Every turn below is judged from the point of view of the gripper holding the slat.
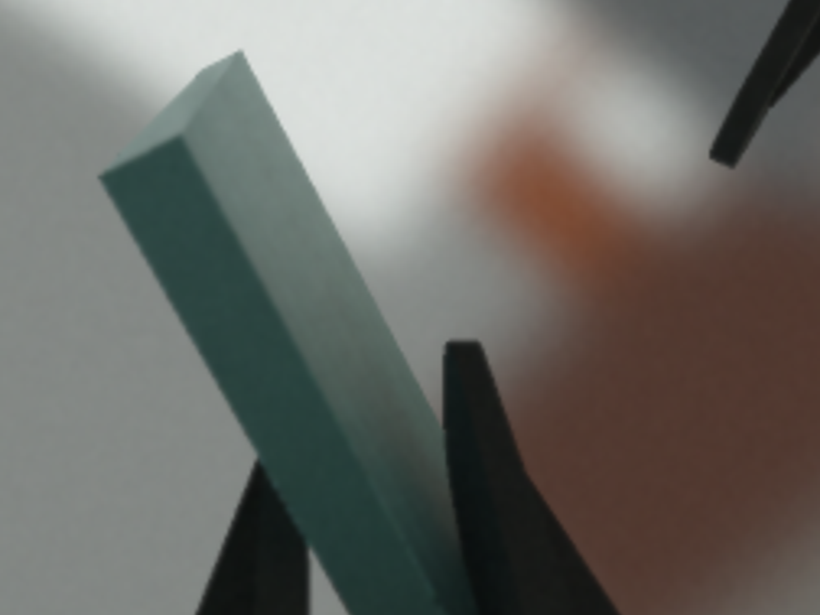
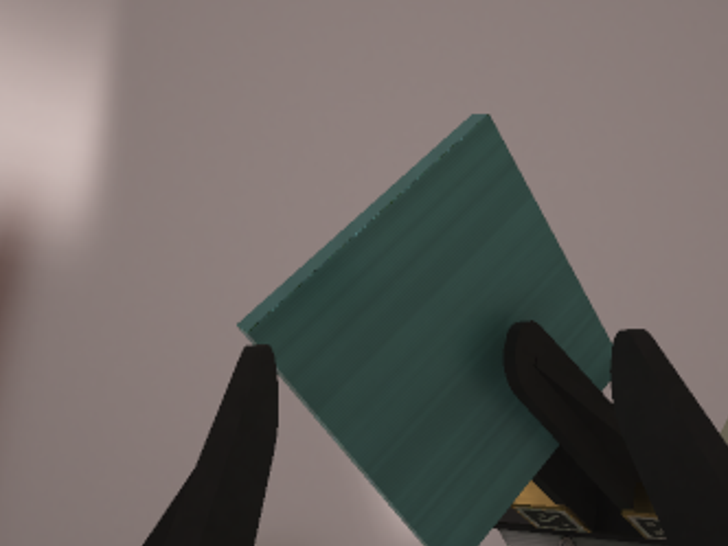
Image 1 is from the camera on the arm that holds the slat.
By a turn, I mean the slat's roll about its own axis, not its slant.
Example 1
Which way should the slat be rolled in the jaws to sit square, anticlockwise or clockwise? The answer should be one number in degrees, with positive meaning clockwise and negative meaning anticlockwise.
25
